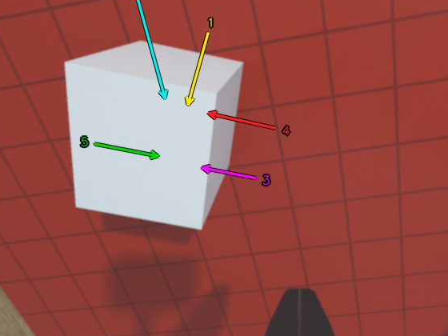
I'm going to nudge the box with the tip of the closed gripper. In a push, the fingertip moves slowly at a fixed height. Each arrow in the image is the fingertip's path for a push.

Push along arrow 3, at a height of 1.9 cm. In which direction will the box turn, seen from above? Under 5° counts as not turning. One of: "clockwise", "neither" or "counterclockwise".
clockwise
